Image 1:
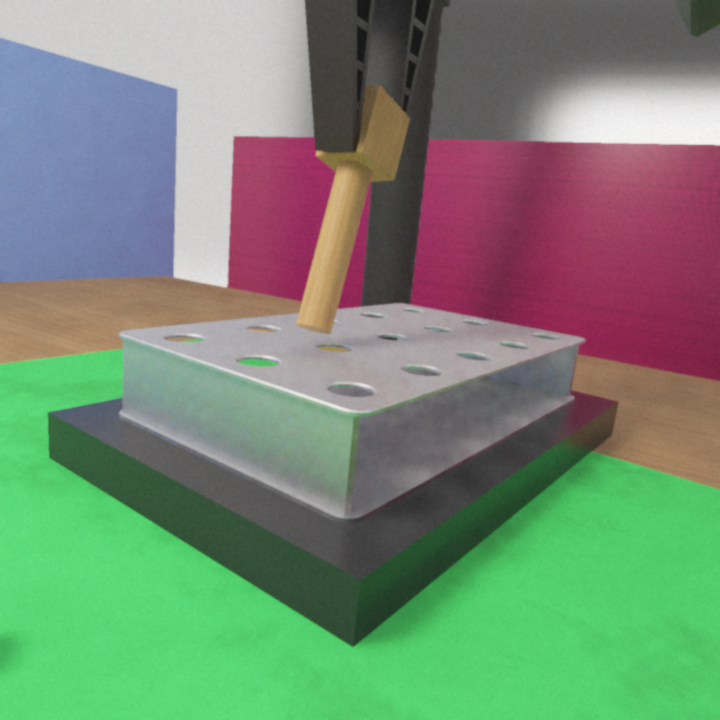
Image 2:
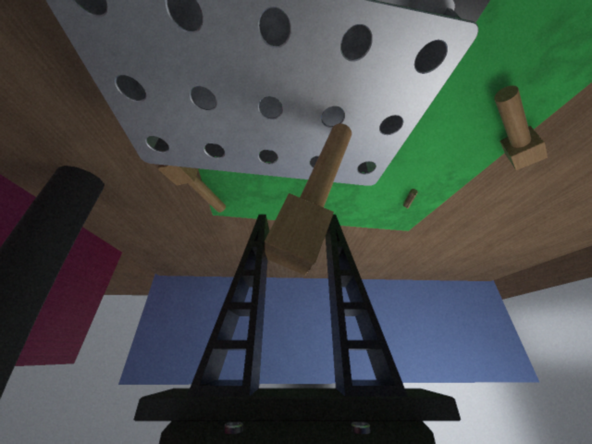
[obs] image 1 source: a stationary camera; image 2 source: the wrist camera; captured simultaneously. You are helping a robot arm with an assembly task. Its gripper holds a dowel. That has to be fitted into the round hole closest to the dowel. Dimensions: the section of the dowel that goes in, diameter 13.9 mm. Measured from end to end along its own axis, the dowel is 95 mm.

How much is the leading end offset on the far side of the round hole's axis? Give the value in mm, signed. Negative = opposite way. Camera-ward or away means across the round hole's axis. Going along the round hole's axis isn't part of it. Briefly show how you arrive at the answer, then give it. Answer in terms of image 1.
Image 1: leading end at [313, 329], round hole at [334, 347]
Image 2: leading end at [341, 132], round hole at [333, 117]
Let g be the gap along the axis, d the offset away from image 1's camera, and s the offset to the right in image 1
s ≈ -8.7 mm
In image 1 it looks 6.3 mm out along the axis: 0.98 g + 0.21 d = 6.3
In image 2 it looks 4.1 mm across the axis (right is positive): -0.96 d - 0.29 s = 4.1
Solving: g = 6.8 mm, d = -1.6 mm
Final answer: -1.6

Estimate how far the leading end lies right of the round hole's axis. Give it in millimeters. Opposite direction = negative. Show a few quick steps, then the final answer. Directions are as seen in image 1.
Leading end at [313, 329], round hole at [334, 347]
Gap along the axis ≈ 6.9 mm
Pushed straight in, it lands at [312, 346]
Its miss has a component of 22.1 px left
Scale that way ≈ 2.55 px/mm
Offset = 22.1 / 2.55 = 8.7 mm
Final answer: -8.7

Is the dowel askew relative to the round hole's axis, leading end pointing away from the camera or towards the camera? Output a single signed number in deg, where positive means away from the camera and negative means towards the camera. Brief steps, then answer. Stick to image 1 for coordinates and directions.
If it were straight, the dowel would be seen about 79° from end-on
It's seen about 98° from end-on
Its rear end leans 98 - 79 = 19° away from the camera, so its leading end points towards the camera
Final answer: -19

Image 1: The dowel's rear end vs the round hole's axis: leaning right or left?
right

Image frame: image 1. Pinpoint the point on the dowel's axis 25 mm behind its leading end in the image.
[329, 267]

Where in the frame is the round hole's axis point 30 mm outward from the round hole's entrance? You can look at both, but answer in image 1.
[340, 270]

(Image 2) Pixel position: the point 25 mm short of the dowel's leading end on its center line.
[330, 158]

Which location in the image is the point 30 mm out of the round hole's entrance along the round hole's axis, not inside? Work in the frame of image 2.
[337, 149]

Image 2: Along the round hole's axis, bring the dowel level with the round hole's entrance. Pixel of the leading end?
[340, 126]

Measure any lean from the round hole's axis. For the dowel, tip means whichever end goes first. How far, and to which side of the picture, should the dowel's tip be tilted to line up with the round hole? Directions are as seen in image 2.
21° to the left

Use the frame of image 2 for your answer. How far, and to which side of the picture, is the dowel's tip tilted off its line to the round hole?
21° to the right
